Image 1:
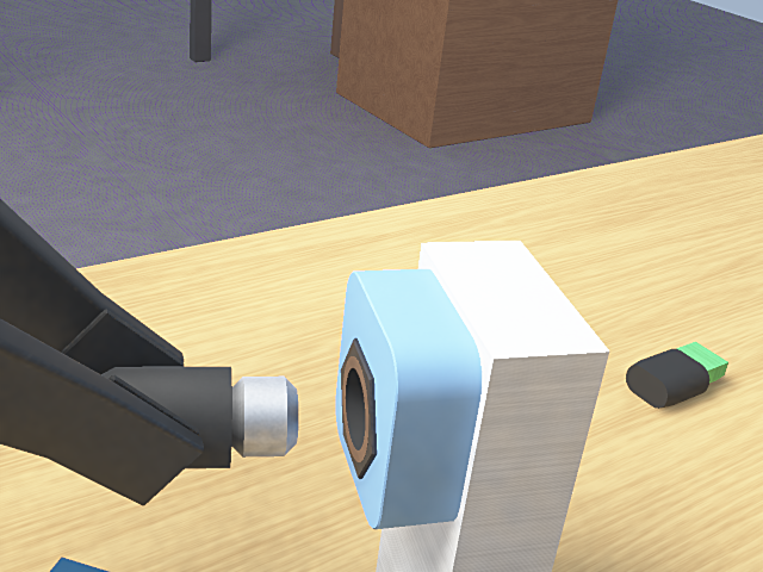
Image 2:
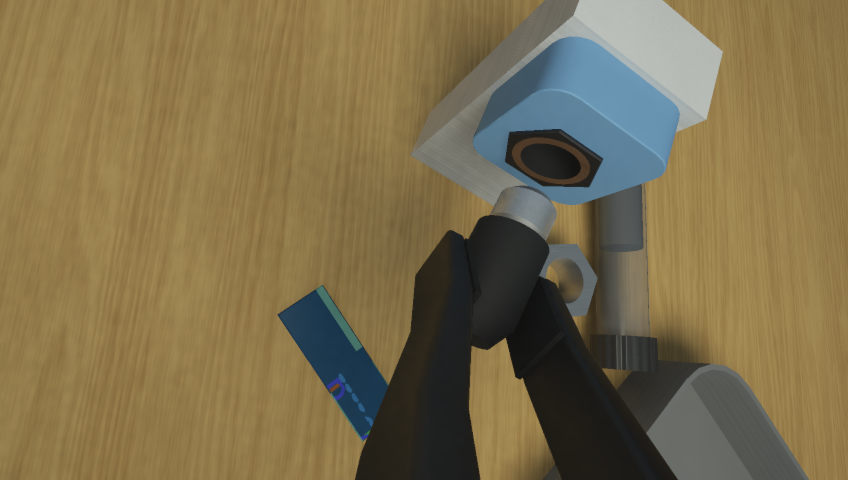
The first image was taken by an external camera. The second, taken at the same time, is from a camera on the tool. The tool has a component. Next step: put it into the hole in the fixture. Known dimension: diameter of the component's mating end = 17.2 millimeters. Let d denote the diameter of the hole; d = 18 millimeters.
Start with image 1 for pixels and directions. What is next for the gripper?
Swing the component's rear end 3° toward the bottom of the picture and 5° nearer to the camera, pivoting on its tip. Move the component 0.6 mm toward the top of the picture and 1.6 mm nearer to the camera. Then slide it straight in.
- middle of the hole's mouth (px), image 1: [355, 408]
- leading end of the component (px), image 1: [296, 415]
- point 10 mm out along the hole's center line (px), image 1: [310, 412]
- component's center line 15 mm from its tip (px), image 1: [225, 416]
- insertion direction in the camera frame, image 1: [0.96, -0.04, 0.27]
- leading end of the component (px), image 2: [531, 198]
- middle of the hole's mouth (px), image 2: [550, 162]
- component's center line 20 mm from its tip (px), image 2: [503, 256]
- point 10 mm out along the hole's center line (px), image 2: [539, 190]
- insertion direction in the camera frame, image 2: [0.38, -0.87, 0.32]
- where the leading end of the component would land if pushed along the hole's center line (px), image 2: [544, 162]
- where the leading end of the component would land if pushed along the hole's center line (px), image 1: [353, 411]
